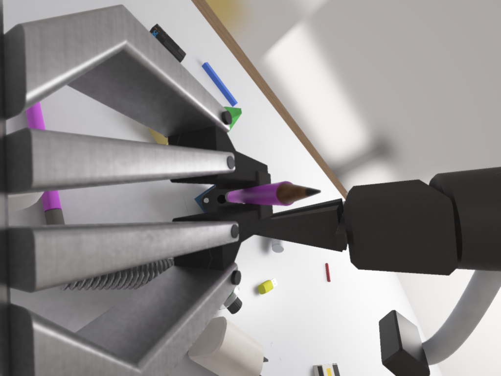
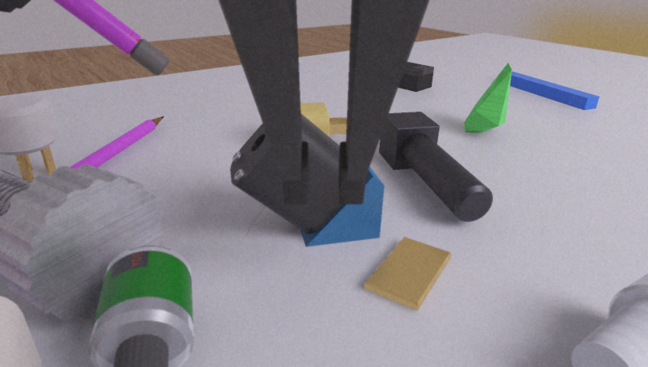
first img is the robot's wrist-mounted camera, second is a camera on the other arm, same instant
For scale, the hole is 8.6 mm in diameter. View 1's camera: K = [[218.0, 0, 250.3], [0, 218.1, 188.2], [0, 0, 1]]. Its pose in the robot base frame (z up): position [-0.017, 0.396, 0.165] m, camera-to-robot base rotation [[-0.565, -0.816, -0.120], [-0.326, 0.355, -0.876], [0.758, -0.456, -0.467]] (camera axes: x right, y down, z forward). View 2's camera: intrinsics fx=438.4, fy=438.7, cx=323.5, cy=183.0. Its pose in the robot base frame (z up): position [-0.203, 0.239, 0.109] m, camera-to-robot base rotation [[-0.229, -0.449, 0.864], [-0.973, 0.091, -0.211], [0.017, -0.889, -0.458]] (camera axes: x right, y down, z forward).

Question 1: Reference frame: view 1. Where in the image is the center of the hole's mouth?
(221, 199)
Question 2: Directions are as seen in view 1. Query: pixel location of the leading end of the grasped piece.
(230, 196)
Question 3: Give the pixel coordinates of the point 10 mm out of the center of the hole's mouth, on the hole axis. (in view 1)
(223, 199)
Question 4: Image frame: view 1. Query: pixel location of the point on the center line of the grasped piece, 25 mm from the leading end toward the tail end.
(236, 196)
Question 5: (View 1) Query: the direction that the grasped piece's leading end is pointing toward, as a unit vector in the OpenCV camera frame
[-0.27, 0.05, 0.96]
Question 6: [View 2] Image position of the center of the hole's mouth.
(258, 142)
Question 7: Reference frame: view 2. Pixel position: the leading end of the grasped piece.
(164, 68)
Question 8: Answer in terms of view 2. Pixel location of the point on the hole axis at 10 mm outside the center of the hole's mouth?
(238, 127)
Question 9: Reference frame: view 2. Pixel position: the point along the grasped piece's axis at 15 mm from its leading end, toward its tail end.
(126, 39)
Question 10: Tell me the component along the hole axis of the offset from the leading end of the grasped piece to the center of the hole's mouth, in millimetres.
44.6
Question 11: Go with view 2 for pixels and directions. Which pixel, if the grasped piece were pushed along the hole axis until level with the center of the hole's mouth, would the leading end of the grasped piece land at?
(259, 139)
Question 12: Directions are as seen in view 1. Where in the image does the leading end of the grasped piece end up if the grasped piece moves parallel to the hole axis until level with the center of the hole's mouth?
(221, 197)
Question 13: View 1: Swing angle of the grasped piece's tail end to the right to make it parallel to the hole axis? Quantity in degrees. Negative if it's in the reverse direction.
0
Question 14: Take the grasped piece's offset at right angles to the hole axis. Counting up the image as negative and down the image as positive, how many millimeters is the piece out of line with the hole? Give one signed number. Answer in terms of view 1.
-1.7 mm
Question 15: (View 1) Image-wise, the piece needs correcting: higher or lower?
Lower
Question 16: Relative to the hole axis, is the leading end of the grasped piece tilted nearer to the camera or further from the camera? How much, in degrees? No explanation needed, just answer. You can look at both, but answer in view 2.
0°
